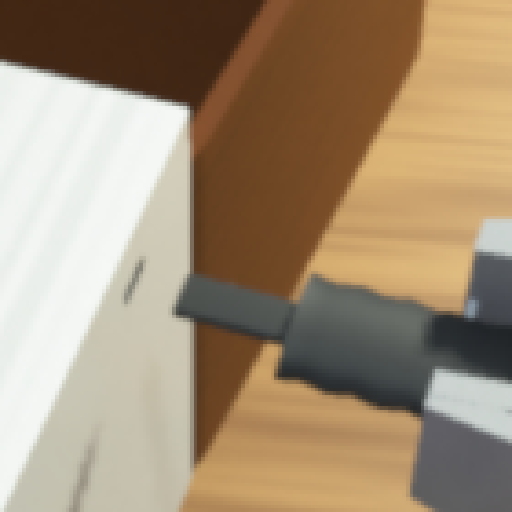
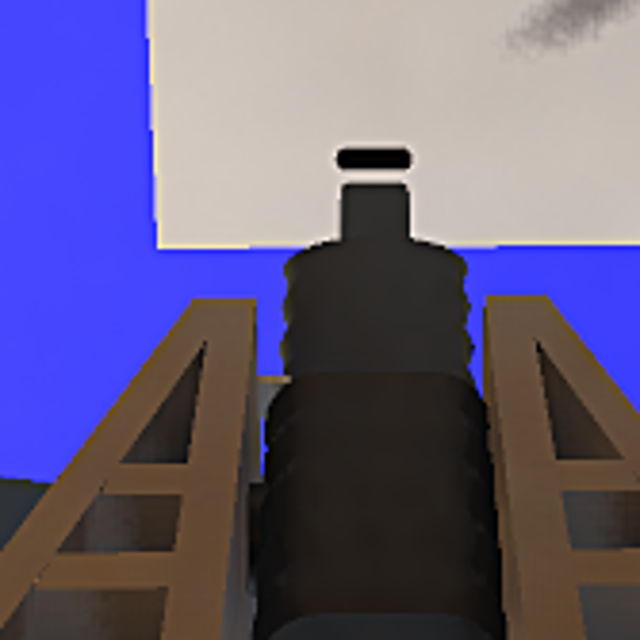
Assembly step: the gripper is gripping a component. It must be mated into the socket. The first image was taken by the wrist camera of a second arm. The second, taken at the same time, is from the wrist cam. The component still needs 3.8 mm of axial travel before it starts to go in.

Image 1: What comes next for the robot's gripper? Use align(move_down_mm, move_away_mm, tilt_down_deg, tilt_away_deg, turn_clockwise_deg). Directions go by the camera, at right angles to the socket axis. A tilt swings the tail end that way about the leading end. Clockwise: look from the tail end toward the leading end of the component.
align(0.0, 0.0, 0, 0, 0)

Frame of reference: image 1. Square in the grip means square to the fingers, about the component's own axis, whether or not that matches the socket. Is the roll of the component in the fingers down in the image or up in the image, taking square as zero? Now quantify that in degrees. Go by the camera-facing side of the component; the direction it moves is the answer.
0°
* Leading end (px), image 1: (180, 294)
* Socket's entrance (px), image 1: (133, 281)
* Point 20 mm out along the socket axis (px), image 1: (383, 350)
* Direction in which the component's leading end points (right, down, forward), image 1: [-0.93, -0.26, 0.27]
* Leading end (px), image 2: (374, 190)
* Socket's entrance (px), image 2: (374, 159)
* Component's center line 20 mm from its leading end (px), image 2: (376, 378)
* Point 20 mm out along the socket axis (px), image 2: (376, 338)
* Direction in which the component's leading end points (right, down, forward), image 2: [0.00, -0.35, 0.94]
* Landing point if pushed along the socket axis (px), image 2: (374, 159)
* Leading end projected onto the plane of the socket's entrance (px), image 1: (133, 281)
